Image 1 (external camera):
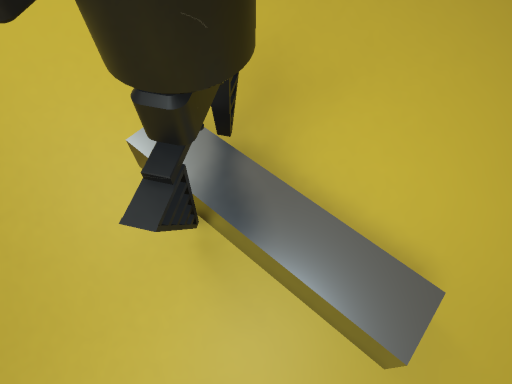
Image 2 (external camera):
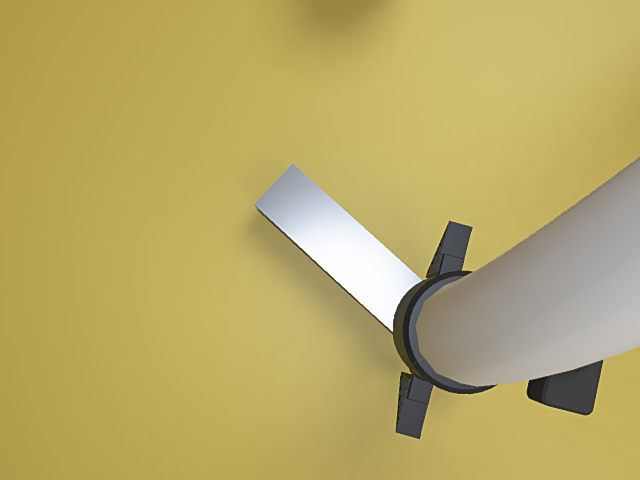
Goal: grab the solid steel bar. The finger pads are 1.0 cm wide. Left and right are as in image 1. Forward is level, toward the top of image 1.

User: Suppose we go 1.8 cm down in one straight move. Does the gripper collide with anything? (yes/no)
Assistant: yes
